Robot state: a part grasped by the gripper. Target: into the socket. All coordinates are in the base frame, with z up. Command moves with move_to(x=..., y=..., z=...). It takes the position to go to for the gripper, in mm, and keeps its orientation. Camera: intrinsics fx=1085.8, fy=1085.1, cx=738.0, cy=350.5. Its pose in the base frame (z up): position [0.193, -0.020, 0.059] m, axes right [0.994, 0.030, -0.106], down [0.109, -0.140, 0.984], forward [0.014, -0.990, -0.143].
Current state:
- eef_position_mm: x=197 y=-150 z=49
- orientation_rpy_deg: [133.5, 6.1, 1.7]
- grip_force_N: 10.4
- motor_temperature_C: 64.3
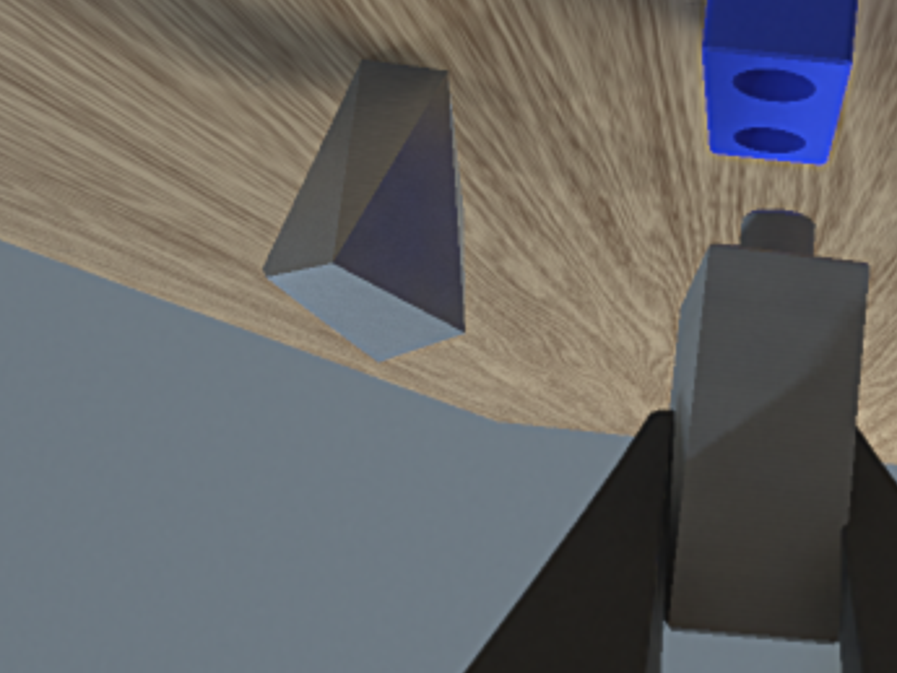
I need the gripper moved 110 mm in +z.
move_to(x=197, y=-150, z=159)

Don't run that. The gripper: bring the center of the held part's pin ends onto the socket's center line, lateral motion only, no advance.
move_to(x=196, y=-140, z=49)
